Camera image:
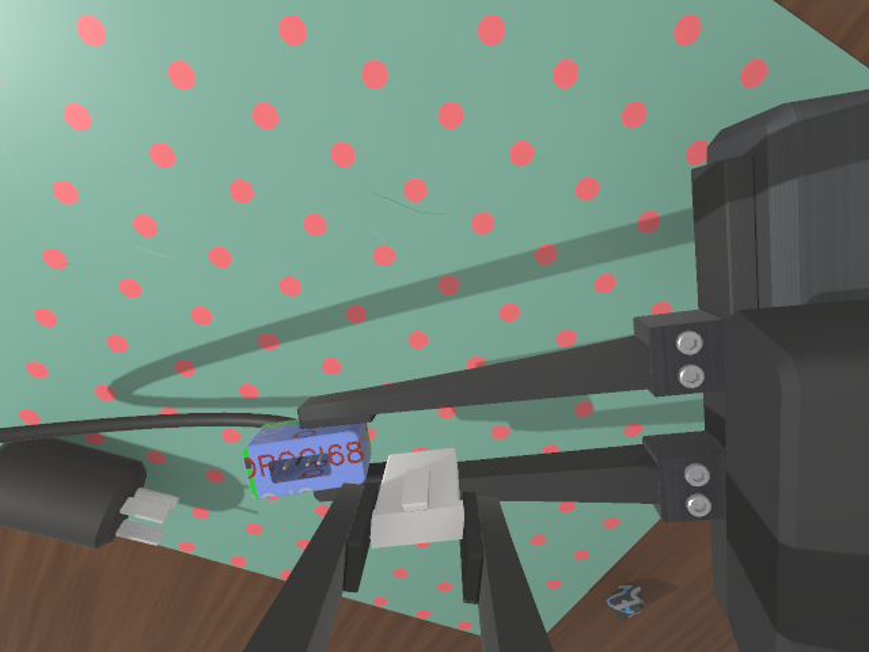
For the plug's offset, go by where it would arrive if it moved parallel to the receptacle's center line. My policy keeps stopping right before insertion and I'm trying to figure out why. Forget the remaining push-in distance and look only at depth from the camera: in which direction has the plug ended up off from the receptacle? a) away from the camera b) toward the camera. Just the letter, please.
b
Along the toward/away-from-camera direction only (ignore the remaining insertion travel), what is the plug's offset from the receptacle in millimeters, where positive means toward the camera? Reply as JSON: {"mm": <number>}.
{"mm": 17.1}
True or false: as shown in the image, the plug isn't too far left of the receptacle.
True
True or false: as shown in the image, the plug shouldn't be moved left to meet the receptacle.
False
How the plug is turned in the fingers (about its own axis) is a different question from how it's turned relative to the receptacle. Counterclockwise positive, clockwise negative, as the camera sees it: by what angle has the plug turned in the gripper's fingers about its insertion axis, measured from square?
12.3°
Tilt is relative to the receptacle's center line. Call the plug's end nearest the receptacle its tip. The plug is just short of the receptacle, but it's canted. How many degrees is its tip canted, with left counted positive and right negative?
-3.0°
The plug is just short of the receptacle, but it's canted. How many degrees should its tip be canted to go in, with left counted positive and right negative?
+3.0°
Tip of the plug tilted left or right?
Right
